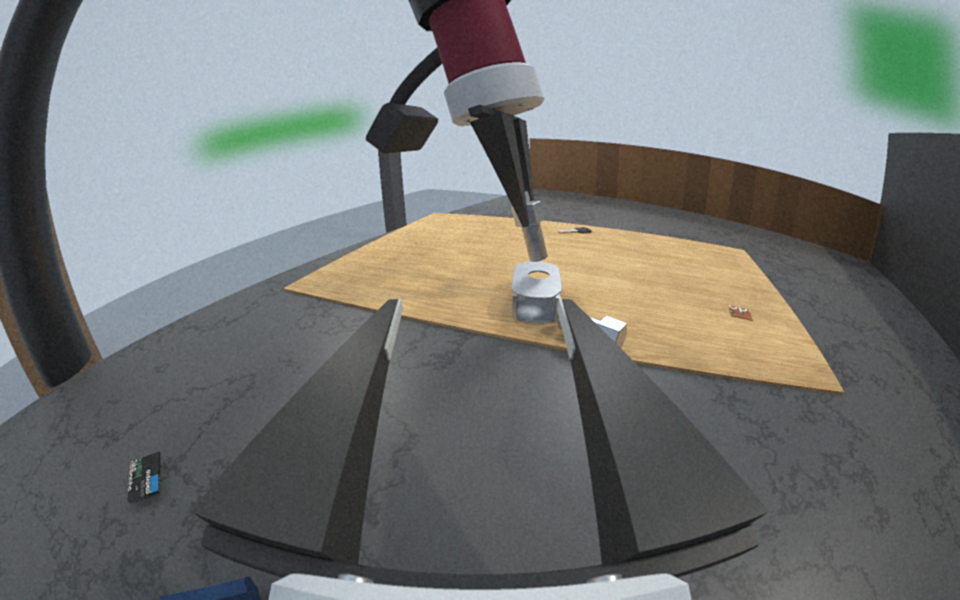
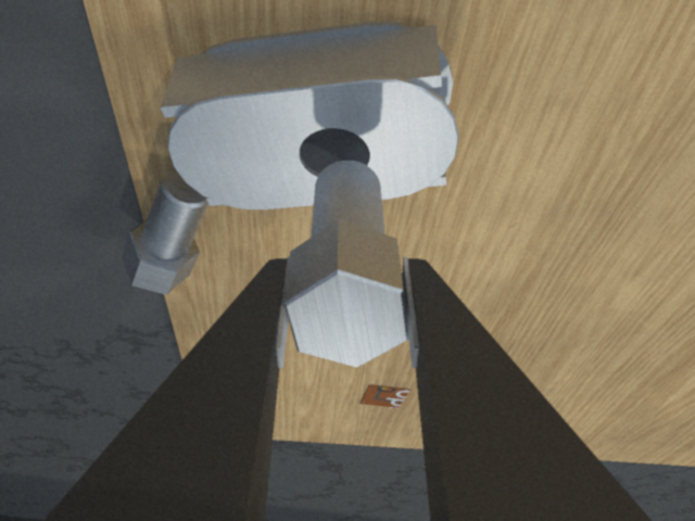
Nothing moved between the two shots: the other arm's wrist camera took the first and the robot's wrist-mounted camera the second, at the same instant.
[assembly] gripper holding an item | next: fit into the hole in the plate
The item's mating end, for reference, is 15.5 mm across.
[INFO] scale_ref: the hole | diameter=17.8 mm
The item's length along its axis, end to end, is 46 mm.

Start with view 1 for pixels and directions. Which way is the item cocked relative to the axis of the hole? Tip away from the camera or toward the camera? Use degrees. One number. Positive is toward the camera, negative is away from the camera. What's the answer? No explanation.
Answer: 4
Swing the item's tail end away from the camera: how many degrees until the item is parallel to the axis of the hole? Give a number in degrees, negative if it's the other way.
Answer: -4
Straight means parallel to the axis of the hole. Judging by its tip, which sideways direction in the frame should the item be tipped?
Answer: Left
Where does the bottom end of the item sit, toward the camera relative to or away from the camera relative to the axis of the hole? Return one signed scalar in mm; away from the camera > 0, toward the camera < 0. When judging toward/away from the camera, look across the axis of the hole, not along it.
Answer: 3.8
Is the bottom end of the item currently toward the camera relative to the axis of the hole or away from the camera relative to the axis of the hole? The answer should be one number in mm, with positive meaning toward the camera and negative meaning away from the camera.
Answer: -3.8
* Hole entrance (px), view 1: (539, 274)
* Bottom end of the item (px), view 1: (538, 259)
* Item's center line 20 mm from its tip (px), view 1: (533, 235)
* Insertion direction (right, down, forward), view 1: [0.03, 0.89, 0.45]
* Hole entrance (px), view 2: (334, 155)
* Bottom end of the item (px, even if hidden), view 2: (347, 187)
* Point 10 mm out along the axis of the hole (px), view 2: (332, 184)
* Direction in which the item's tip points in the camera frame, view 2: [0.00, -0.61, 0.79]
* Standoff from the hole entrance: 12.0 mm
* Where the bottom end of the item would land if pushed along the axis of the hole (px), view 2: (349, 152)
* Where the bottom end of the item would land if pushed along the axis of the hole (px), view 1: (538, 272)
